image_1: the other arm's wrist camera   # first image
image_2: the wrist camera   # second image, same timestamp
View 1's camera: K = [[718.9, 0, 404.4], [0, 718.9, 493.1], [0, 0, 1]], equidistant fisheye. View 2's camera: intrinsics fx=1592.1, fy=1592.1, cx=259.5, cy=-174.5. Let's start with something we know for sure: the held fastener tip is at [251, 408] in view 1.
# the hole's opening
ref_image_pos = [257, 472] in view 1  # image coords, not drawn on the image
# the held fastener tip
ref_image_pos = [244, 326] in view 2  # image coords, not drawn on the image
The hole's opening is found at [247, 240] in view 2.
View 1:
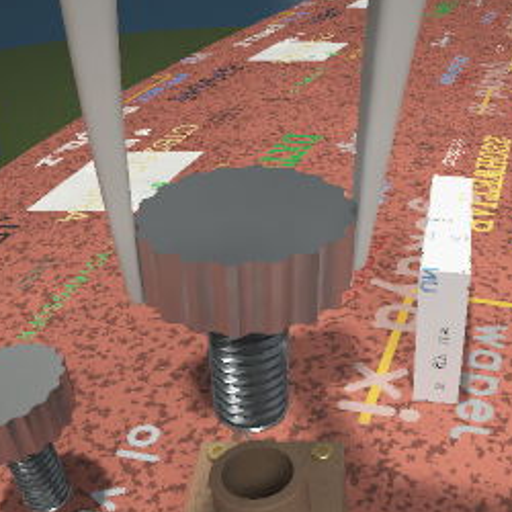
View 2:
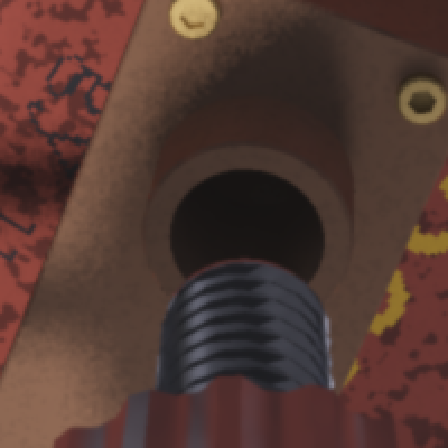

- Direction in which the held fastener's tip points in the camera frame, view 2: [0.00, -0.31, 0.95]
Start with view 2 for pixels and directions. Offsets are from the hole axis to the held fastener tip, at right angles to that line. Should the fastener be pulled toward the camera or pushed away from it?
pushed
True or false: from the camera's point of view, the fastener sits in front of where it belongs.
True
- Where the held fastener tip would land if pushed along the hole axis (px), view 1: [260, 468]
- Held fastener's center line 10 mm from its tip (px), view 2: [243, 395]
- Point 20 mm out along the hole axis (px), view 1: [246, 403]
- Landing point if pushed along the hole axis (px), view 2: [256, 233]
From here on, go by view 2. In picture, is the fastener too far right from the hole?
Yes
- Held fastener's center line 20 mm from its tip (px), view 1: [248, 331]
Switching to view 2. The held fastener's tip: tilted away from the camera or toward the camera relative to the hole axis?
Toward
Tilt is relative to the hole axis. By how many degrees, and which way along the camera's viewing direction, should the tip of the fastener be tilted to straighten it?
3° away from the camera
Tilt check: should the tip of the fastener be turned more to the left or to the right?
right
